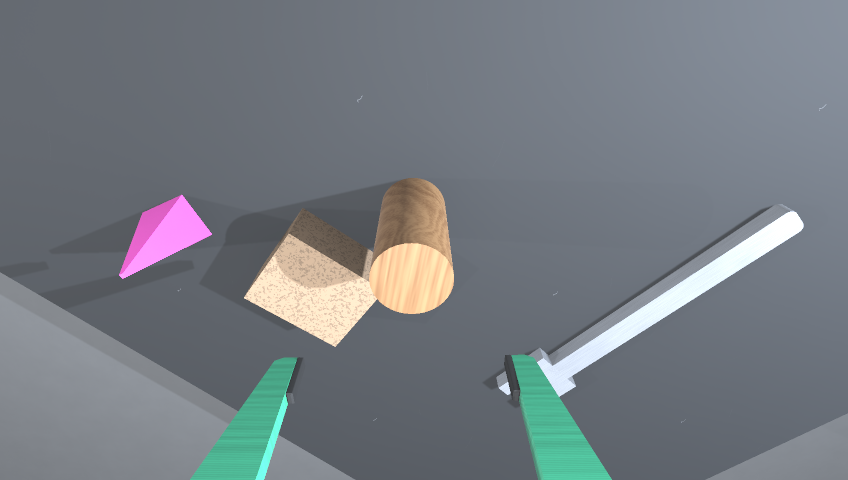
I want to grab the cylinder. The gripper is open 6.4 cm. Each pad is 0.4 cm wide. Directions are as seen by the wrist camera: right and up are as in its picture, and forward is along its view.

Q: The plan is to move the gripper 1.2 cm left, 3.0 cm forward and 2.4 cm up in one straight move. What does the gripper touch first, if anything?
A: Nothing
